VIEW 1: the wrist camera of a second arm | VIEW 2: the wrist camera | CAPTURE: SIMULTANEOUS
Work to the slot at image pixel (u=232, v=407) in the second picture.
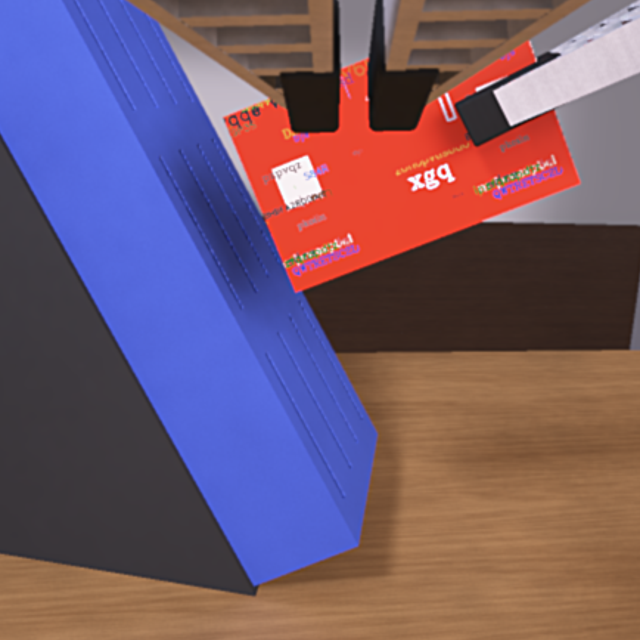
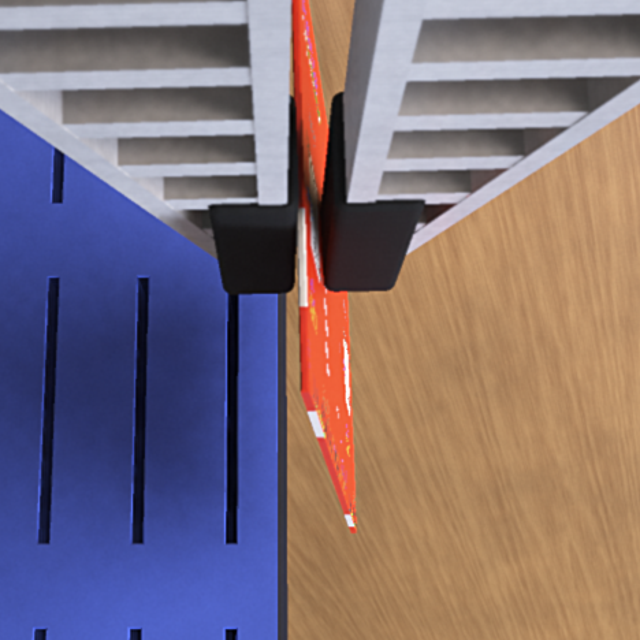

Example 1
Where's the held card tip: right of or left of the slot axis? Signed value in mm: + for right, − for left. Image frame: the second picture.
22.0

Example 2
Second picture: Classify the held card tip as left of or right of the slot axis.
Right
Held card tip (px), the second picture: (348, 383)
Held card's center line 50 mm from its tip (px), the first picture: (424, 140)

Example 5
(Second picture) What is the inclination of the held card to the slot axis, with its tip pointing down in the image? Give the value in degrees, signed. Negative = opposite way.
5.9

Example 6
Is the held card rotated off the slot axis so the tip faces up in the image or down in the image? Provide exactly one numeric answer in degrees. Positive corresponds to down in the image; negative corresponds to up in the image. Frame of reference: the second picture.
5.9
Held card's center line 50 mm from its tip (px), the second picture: (326, 276)
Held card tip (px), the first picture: (259, 206)
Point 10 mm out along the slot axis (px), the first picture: (227, 220)
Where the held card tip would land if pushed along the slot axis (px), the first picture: (176, 248)

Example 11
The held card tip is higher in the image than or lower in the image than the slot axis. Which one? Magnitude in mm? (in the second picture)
Lower, 0.7 mm

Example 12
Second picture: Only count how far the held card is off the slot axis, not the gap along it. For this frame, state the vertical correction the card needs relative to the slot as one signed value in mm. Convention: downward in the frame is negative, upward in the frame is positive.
+0.7 mm

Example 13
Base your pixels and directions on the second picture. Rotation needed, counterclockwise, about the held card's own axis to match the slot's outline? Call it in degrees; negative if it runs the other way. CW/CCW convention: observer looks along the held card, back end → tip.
-1.2

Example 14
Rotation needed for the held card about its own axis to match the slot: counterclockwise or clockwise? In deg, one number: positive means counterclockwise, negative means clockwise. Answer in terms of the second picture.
-1.2
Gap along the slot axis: 28.3 mm
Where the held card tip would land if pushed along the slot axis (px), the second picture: (339, 410)
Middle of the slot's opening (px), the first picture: (201, 233)
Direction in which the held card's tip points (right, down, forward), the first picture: [-0.93, 0.36, 0.09]

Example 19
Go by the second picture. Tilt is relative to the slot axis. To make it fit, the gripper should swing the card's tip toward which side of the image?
Left

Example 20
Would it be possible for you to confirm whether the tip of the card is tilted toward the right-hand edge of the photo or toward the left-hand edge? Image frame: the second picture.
It is tilted toward the right-hand edge.

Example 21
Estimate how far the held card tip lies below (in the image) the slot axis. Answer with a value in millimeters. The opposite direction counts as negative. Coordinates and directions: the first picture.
0.6

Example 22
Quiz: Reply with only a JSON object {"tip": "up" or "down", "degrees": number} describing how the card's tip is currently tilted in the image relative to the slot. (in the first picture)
{"tip": "up", "degrees": 5.5}

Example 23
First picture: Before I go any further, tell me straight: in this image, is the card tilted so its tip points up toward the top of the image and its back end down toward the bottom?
Yes
